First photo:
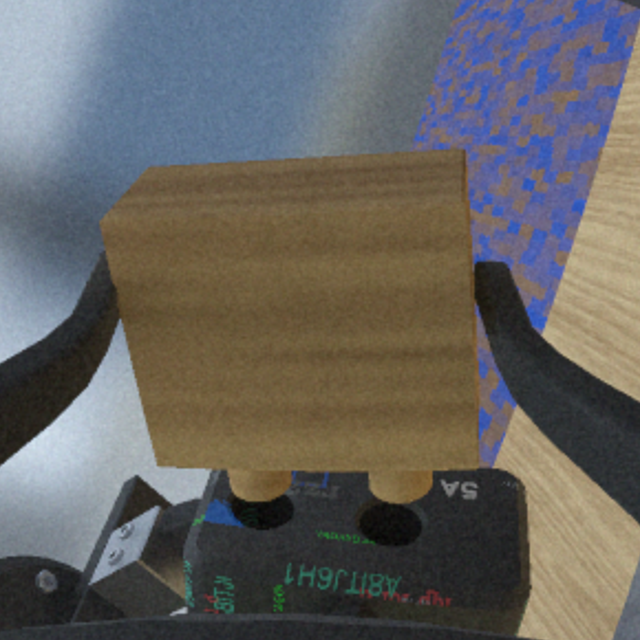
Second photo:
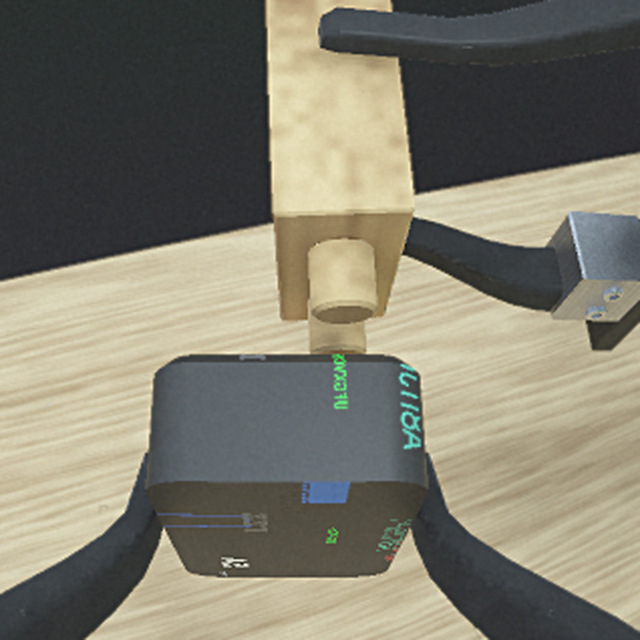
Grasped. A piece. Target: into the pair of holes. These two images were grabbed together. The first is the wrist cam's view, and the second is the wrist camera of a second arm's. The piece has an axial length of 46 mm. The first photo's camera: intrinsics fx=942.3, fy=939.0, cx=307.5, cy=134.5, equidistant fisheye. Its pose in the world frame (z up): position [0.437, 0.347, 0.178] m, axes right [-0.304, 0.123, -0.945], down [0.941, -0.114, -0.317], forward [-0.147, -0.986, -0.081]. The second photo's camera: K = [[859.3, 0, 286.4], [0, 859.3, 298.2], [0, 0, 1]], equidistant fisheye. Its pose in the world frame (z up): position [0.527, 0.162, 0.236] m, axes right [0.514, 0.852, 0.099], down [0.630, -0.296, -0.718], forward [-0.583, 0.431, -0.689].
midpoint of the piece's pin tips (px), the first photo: (330,486)
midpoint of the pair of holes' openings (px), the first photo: (327,513)
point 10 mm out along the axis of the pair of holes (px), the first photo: (331,465)
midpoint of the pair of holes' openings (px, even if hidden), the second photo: (295,413)
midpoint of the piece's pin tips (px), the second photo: (341,337)
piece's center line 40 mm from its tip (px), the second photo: (326,97)
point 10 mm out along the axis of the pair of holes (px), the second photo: (295,347)
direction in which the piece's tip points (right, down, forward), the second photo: [0.03, 0.94, -0.34]
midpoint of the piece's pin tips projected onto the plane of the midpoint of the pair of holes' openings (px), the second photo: (343,415)
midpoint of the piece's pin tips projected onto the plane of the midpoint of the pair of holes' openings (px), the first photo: (325,543)
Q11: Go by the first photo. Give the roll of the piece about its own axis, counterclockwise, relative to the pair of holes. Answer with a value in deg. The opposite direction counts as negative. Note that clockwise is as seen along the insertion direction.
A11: -1.0
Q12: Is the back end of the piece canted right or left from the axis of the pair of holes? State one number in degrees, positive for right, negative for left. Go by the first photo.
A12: -10.1
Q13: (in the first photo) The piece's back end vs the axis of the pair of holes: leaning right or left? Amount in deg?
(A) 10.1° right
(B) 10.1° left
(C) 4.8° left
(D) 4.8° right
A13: B
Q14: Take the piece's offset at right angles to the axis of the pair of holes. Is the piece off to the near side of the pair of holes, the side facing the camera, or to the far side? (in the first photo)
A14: near
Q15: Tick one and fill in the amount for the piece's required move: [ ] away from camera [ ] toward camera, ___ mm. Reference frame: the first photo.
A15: Away from camera, 7 mm
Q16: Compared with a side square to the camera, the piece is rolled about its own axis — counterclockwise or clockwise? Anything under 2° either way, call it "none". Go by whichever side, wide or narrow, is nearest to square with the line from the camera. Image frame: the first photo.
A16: clockwise
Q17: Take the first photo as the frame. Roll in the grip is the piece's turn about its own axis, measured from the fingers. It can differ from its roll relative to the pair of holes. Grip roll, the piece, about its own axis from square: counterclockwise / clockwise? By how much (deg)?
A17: clockwise, 9.0°
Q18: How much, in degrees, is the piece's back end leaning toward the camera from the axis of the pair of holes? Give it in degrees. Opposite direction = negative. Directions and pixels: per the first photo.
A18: -2.7
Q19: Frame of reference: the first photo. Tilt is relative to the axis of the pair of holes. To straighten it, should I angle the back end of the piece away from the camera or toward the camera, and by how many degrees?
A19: Toward the camera, 2.7 degrees
